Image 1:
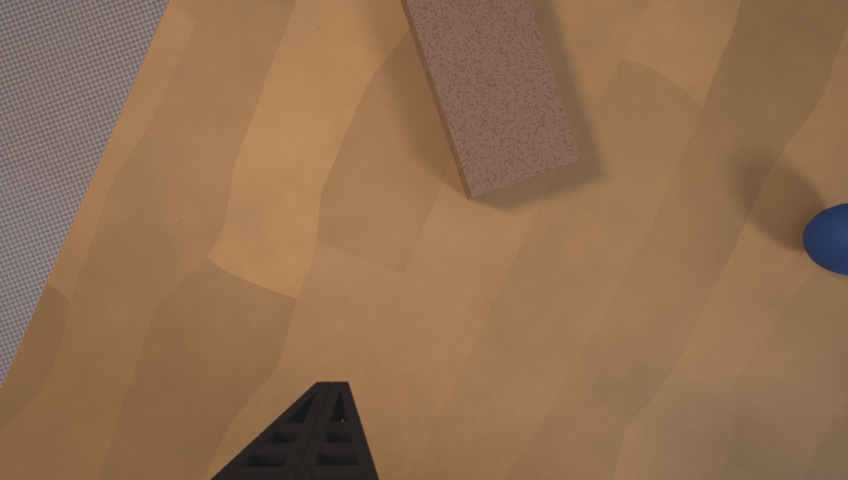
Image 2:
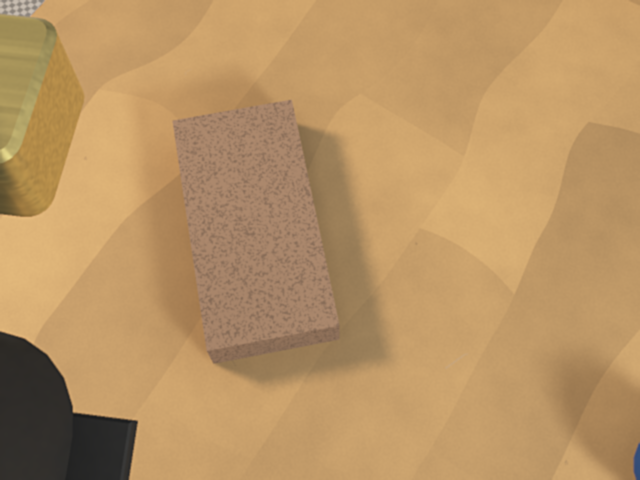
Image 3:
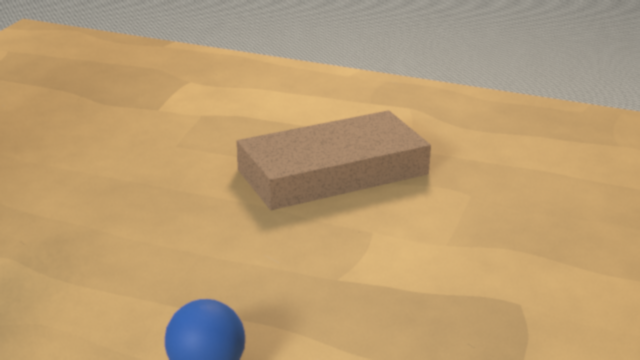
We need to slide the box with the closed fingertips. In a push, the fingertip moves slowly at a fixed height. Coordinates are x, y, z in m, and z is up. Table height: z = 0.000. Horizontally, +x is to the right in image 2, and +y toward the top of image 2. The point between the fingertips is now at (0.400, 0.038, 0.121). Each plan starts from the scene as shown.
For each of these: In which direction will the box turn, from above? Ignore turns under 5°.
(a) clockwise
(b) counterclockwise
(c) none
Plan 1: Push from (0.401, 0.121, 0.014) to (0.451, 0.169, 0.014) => a
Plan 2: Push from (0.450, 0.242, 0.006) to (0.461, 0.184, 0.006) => c
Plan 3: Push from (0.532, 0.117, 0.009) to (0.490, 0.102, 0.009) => a
